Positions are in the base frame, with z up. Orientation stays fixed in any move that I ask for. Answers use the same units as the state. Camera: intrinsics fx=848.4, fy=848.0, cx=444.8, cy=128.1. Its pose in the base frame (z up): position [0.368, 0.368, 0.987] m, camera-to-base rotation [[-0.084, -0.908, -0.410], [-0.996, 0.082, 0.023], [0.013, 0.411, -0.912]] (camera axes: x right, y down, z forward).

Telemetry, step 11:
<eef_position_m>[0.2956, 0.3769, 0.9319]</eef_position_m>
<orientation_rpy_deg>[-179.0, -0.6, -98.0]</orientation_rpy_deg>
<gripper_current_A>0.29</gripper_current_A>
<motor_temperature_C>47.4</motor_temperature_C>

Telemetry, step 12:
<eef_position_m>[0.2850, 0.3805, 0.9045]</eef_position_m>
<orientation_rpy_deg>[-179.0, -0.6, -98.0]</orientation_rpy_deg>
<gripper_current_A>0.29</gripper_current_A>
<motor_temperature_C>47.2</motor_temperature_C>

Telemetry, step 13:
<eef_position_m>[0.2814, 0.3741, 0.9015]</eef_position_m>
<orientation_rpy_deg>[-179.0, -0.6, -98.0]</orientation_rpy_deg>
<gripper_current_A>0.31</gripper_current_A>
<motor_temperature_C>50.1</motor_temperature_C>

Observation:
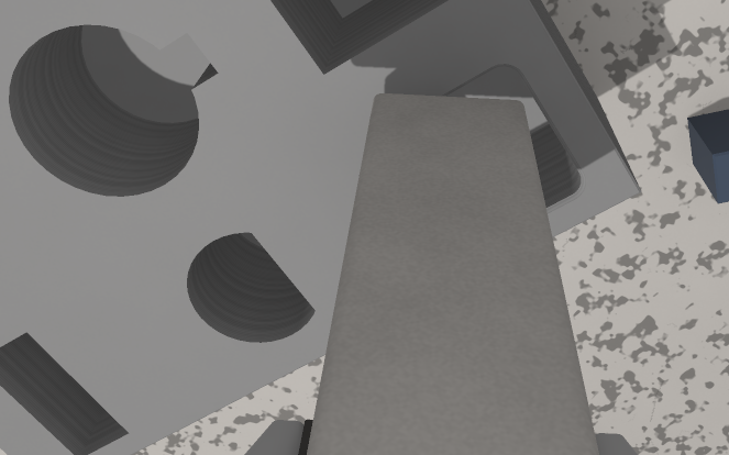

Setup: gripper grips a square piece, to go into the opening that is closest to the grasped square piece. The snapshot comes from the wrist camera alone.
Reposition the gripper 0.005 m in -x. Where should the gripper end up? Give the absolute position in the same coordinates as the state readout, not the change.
[0.2764, 0.3741, 0.9015]
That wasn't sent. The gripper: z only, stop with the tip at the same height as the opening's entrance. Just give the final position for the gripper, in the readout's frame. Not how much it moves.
[0.2814, 0.3741, 0.8948]
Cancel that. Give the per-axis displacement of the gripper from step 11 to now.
[-0.0142, -0.0028, -0.0304]
